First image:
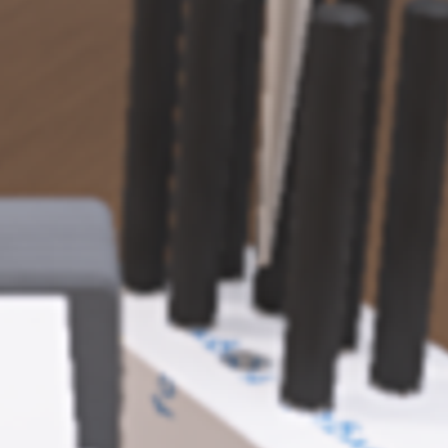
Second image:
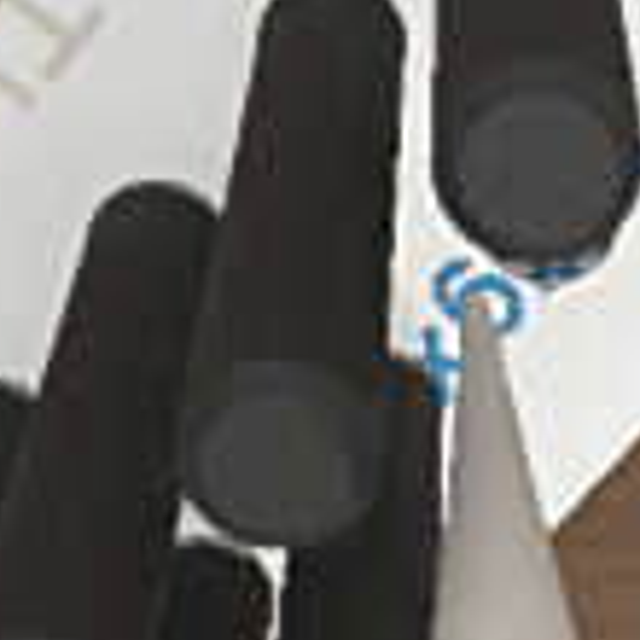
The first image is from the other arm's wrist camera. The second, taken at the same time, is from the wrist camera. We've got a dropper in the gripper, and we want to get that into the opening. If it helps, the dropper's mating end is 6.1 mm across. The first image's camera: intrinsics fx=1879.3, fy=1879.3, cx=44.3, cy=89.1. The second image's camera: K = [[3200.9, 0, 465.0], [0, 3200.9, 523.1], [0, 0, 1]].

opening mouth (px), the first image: (246, 361)
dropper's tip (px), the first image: (263, 263)
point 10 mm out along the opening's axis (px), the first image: (251, 292)
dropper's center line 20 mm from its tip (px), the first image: (276, 124)
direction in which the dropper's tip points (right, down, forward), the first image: [-0.06, 0.95, 0.30]
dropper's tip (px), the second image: (476, 301)
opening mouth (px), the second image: (548, 216)
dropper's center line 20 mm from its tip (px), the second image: (488, 459)
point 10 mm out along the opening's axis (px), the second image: (553, 285)
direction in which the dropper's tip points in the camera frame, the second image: [-0.02, -0.40, 0.92]
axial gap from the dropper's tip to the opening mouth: 13 mm
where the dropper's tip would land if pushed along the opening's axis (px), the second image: (475, 211)
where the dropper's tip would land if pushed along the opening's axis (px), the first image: (256, 351)
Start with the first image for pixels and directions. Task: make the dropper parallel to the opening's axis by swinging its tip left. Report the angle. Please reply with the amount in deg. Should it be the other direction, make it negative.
-1
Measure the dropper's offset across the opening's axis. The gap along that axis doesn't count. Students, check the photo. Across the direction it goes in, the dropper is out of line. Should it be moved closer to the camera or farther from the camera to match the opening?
Closer
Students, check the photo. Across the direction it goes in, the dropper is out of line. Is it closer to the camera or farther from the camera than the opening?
Farther
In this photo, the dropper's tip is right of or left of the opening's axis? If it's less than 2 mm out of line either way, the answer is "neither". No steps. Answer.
neither
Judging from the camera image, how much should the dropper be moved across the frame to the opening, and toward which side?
1 mm toward the left
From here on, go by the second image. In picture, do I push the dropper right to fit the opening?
Yes
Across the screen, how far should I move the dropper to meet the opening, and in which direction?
4 mm to the right
